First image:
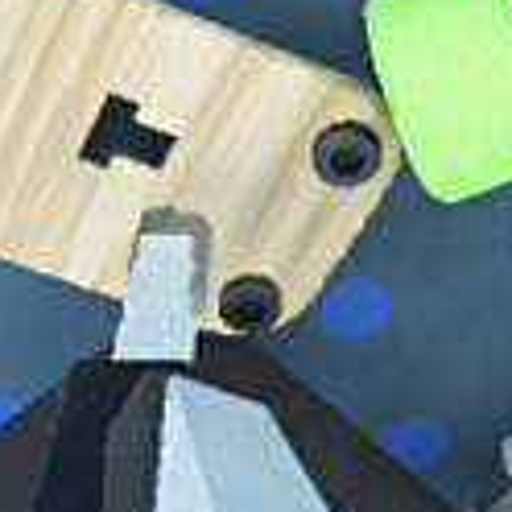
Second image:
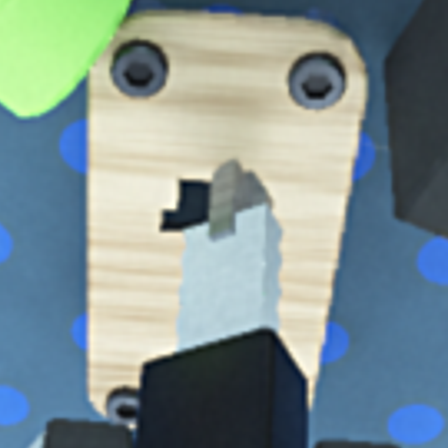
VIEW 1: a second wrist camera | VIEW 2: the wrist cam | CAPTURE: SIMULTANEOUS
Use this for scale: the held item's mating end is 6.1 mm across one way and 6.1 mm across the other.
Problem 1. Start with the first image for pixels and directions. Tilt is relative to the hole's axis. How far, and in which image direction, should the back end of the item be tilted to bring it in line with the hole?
6° to the right
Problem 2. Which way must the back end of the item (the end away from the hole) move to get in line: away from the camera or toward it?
Away from the camera
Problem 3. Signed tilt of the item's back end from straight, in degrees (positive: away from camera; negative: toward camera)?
-3°
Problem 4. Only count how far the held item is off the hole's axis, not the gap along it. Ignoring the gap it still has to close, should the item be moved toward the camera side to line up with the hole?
Yes
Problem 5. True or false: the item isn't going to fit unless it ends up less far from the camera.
True
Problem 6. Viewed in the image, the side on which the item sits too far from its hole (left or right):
Right
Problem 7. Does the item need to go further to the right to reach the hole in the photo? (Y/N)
N
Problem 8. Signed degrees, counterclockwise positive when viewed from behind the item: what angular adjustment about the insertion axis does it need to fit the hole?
-30
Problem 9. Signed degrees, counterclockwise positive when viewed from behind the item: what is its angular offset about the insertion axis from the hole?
+30
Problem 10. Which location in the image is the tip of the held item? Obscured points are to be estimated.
(183, 219)
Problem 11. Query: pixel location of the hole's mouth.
(131, 140)
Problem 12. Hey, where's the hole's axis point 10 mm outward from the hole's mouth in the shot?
(127, 209)
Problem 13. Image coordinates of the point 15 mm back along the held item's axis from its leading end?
(161, 321)
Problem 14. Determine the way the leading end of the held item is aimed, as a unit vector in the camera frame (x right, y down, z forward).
[0.19, -0.71, 0.67]
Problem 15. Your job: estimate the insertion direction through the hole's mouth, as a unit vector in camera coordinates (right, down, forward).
[0.08, -0.75, 0.65]
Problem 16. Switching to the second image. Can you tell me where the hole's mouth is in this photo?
(194, 207)
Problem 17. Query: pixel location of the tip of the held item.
(236, 169)
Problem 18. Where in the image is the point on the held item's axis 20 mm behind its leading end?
(228, 306)
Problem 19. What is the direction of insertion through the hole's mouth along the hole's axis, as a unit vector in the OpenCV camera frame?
[0.08, -0.75, 0.65]
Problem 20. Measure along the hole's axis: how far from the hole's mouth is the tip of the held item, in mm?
2.3 mm
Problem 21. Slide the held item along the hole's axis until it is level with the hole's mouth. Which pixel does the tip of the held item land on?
(237, 157)
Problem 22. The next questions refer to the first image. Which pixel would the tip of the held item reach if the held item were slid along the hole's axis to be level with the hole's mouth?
(183, 203)
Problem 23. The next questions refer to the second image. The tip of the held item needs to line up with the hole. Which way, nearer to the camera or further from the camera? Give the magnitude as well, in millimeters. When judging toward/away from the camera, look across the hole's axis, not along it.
Further, 7.0 mm
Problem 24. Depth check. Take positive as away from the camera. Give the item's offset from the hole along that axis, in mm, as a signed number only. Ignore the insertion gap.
-7.0
